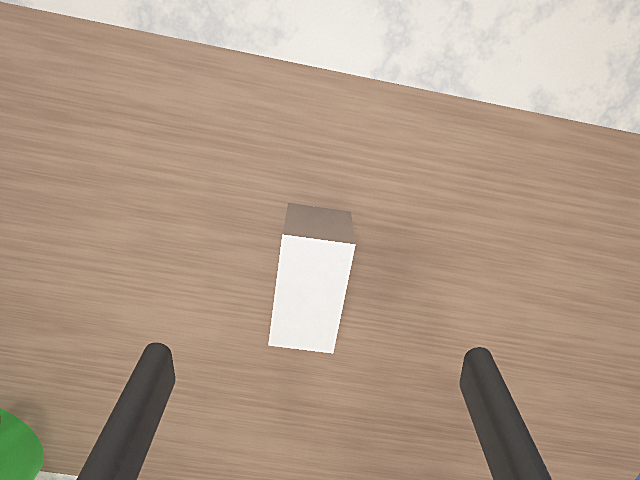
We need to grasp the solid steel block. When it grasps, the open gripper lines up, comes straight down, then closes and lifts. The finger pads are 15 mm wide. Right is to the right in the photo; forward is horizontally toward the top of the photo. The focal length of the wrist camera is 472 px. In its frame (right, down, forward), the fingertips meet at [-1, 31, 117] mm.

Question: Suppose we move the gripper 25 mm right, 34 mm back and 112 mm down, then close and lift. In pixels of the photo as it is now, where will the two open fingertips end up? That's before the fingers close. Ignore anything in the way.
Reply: [298, 264] and [442, 266]

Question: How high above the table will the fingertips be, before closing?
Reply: 8 mm

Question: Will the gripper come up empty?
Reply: Yes.

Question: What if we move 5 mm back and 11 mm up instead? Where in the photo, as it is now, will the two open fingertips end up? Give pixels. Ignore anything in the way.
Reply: [164, 415] and [470, 419]

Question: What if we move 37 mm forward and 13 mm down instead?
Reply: [169, 204] and [466, 208]

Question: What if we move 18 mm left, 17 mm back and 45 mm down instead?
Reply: [164, 316] and [368, 319]

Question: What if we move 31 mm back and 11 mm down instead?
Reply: [199, 422] and [437, 425]
